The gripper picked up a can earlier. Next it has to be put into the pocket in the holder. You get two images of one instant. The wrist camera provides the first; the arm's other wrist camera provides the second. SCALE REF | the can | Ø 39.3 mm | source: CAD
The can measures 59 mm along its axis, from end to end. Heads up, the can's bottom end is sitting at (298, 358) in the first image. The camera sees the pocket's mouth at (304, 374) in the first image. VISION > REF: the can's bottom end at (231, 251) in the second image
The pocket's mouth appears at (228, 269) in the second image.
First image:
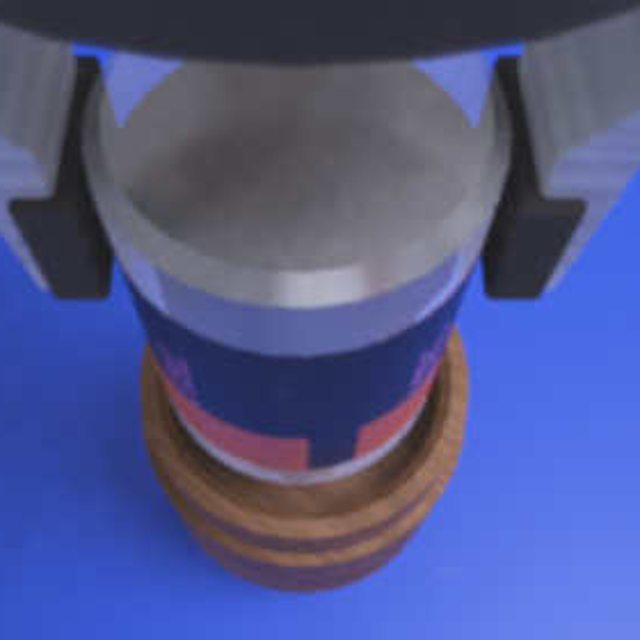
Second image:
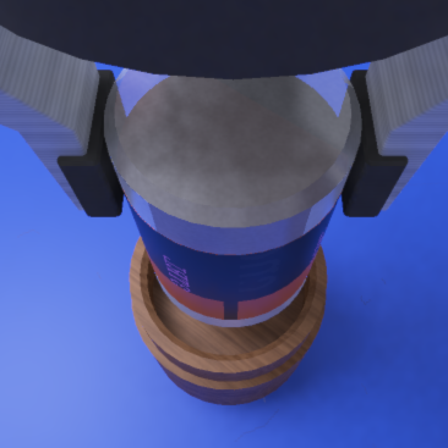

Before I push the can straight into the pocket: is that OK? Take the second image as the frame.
Yes. It's lined up and straight, so slide it straight in.
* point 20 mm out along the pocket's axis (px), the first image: (305, 321)
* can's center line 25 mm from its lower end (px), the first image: (297, 279)
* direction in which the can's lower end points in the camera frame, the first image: [0.00, 0.50, 0.87]
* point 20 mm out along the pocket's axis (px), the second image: (227, 239)
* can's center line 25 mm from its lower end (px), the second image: (232, 206)
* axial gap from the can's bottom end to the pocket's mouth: 9.8 mm
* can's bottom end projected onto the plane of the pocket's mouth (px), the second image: (231, 264)
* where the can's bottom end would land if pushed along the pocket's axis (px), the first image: (298, 381)
